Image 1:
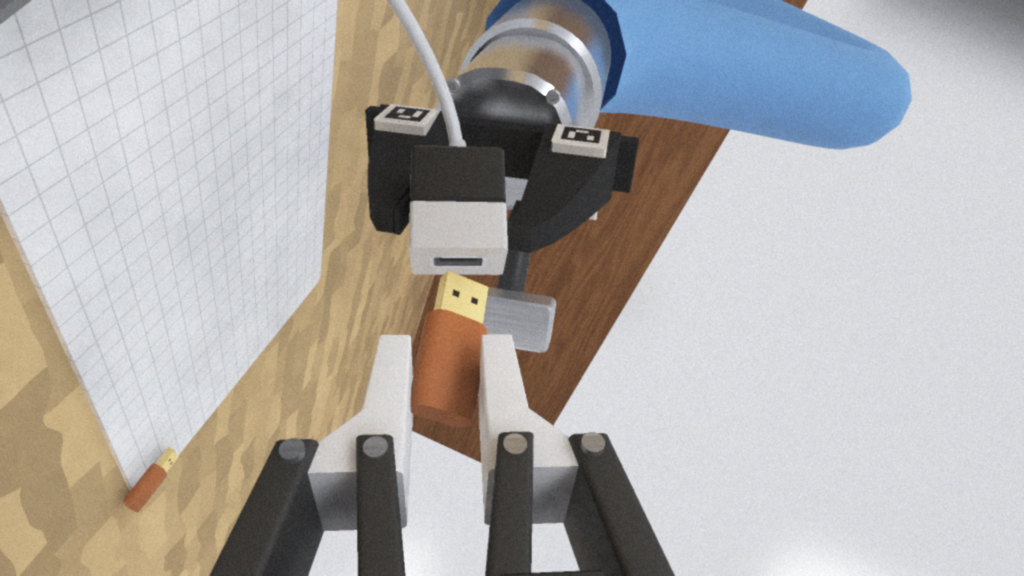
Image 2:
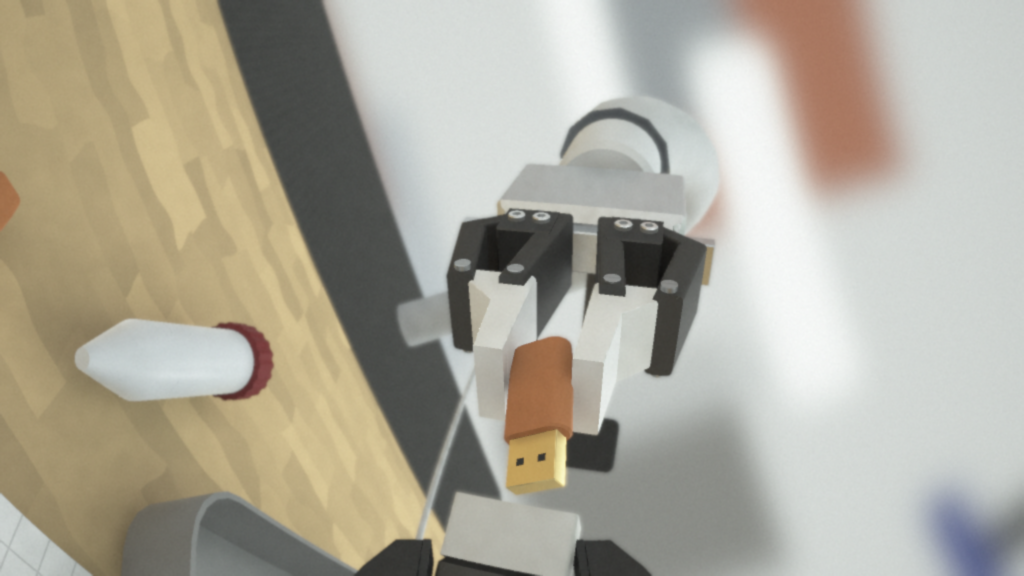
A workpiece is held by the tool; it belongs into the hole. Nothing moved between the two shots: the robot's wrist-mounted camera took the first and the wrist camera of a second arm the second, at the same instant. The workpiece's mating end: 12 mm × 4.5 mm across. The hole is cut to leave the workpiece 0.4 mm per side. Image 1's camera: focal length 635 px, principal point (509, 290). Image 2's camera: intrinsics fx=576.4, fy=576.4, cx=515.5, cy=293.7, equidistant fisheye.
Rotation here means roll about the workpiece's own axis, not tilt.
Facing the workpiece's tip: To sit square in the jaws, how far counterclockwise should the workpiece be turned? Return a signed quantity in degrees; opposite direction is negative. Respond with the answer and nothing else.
-26
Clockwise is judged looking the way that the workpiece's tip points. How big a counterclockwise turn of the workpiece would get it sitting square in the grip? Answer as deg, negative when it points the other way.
26
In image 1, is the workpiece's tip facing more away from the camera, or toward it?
away
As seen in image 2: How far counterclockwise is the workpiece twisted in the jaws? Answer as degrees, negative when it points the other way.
26
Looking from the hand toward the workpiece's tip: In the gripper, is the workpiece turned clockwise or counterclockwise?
clockwise
